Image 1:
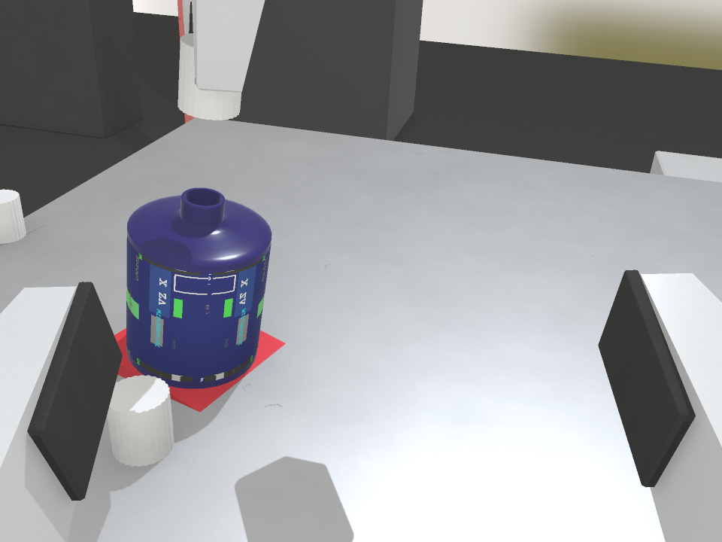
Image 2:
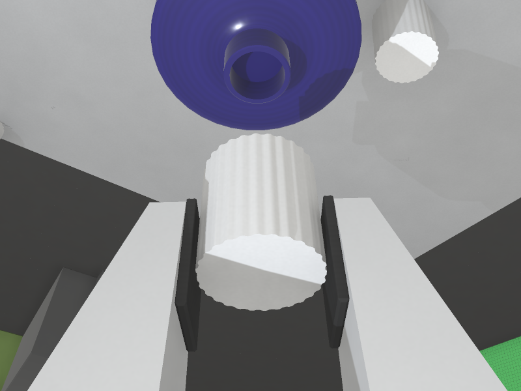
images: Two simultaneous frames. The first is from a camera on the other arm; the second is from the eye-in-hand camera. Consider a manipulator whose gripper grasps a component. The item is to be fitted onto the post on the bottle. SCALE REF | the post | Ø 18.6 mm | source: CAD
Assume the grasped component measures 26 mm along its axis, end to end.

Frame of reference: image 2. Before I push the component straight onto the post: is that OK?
Yes. It's lined up and straight, so guide it straight on.
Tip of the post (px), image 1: (203, 197)
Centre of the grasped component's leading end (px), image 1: (209, 108)
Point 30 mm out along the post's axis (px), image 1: (207, 131)
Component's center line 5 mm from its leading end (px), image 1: (209, 96)
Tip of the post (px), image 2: (257, 76)
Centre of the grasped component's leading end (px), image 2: (259, 176)
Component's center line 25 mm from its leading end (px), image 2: (261, 269)
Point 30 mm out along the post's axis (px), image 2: (259, 147)
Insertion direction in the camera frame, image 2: [-0.02, -0.71, 0.70]
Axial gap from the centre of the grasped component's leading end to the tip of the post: 40 mm
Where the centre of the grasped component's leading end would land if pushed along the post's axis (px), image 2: (256, 76)
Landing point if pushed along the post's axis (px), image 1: (203, 197)

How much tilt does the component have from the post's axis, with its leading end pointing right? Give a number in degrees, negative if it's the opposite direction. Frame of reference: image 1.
0
